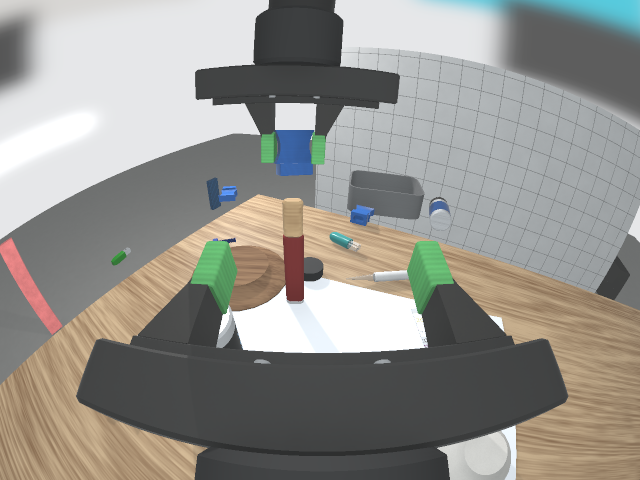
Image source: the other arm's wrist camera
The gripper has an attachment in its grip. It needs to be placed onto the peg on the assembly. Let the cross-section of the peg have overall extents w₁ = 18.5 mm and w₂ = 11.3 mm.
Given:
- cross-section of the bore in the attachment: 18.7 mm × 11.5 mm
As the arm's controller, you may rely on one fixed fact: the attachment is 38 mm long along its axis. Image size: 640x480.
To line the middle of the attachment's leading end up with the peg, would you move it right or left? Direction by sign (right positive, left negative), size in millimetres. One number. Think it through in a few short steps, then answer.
Leading end at (294, 174), peg at (292, 199)
Gap along the axis ≈ 20.2 mm
Pushed straight on, it lands at (294, 195)
Its miss has a component of 1.6 px right
Scale that way ≈ 1.13 px/mm
Offset = 1.6 / 1.13 = 1.4 mm
Final answer: -1.4

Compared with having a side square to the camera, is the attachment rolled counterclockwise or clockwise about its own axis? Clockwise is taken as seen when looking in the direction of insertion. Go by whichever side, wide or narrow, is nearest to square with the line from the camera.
counterclockwise

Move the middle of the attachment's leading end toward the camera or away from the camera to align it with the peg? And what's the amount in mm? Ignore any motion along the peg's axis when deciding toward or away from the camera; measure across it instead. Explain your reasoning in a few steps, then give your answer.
Leading end at (294, 174), peg at (292, 199)
Gap along the axis ≈ 20.2 mm
Pushed straight on, it lands at (294, 195)
Its miss has a component of 4.1 px away from the camera
Scale that way ≈ 0.45 px/mm
Offset = 4.1 / 0.45 = 9.1 mm
Final answer: toward, 9.1 mm

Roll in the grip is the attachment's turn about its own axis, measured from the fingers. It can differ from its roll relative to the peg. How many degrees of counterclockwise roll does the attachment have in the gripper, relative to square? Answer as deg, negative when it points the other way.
18

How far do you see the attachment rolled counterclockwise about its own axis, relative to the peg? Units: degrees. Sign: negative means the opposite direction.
19

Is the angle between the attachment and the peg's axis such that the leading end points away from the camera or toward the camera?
toward

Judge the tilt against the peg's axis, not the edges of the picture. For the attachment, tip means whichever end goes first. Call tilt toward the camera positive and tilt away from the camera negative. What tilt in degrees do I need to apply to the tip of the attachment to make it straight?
-14°
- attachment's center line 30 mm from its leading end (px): (293, 140)
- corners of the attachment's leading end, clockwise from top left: (275, 174), (306, 173), (313, 174), (280, 176)
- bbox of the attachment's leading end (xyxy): [275, 173, 313, 176]
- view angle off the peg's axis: 66°
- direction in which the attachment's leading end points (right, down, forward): [0.00, 0.94, 0.33]
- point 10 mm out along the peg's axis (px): (292, 189)
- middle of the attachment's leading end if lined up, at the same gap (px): (292, 177)
